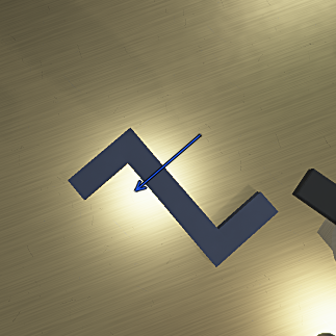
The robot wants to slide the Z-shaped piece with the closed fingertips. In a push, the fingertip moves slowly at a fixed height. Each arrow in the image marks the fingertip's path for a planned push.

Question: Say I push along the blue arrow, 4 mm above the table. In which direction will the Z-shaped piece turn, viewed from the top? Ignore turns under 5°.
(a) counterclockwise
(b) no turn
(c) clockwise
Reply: a
